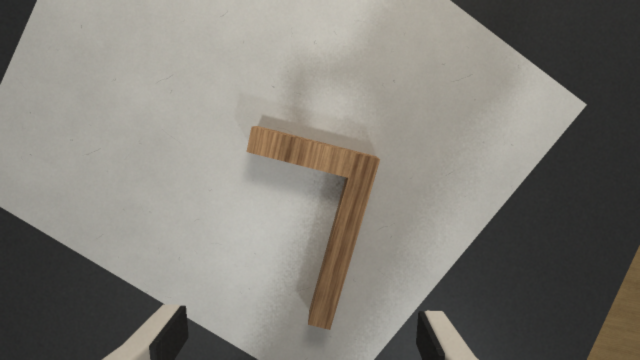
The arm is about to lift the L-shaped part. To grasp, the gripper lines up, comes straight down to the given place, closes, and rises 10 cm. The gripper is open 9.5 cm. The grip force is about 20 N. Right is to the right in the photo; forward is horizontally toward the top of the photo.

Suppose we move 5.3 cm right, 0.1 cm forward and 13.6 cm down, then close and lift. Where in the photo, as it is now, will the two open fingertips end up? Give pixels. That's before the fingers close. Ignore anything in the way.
(321, 216) and (435, 218)

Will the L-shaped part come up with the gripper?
Yes.
